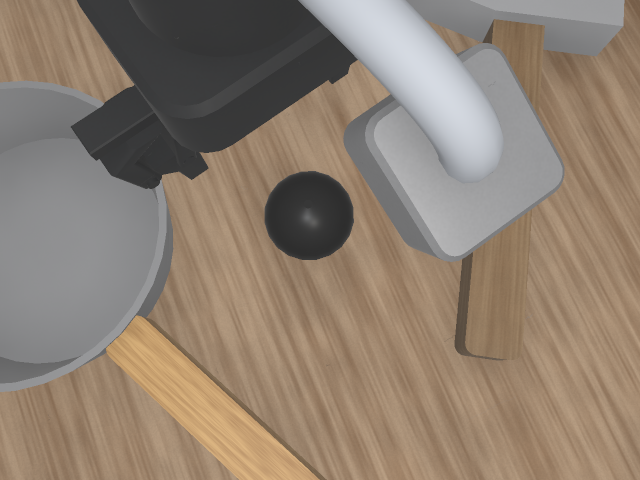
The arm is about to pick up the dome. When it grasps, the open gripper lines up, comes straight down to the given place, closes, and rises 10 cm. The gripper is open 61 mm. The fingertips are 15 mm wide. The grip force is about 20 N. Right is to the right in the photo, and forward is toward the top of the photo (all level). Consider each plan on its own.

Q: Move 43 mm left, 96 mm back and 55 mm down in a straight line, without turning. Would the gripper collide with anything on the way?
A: Yes.

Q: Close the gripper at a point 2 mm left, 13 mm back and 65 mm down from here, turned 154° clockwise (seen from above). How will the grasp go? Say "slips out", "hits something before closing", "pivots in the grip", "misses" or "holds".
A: slips out

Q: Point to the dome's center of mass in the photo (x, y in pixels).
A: [308, 211]

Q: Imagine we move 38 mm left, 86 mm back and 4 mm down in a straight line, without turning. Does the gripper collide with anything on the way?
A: No.

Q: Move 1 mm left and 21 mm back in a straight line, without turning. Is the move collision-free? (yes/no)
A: yes

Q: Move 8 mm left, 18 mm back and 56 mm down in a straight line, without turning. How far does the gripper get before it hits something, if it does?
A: About 43 mm
